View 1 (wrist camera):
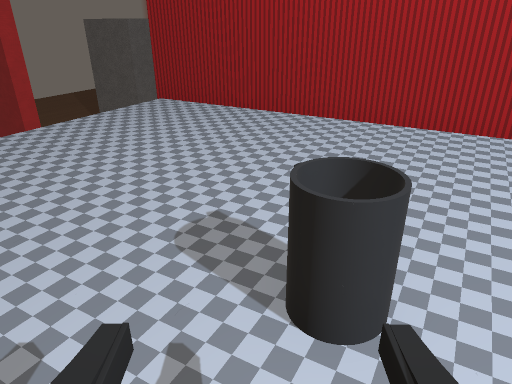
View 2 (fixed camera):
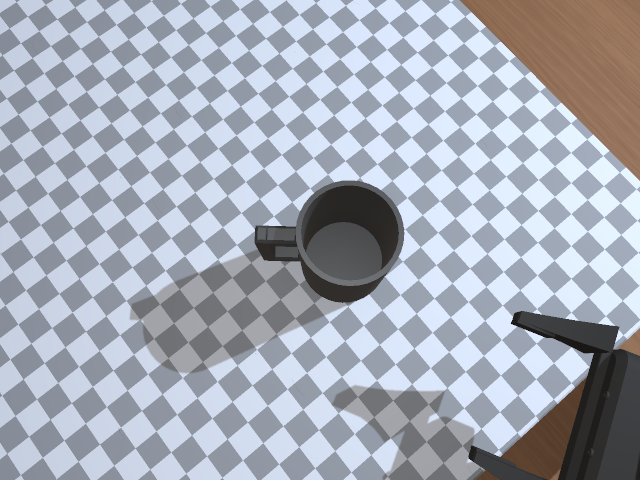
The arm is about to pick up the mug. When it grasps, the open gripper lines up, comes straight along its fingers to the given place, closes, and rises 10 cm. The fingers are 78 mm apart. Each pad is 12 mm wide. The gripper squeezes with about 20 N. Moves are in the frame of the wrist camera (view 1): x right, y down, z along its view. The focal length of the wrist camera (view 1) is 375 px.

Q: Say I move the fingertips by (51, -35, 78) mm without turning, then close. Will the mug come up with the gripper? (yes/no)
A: no

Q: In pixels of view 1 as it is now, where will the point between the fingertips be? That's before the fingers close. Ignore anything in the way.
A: (353, 211)
